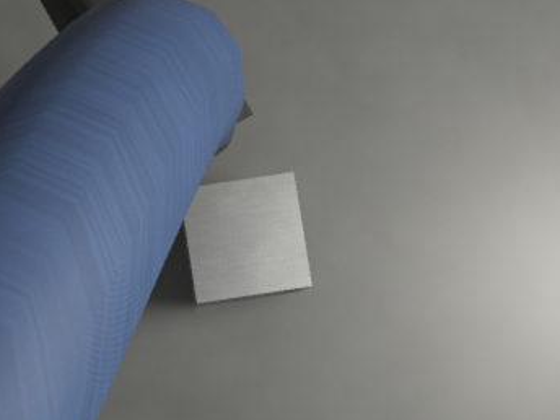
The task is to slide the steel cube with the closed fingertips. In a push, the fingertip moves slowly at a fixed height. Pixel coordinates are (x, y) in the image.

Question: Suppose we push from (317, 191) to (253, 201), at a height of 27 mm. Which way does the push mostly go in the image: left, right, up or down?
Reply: left

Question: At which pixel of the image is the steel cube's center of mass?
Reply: (241, 243)

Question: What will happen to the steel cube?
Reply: It slides, and turns counterclockwise by about 30° (seen from above).
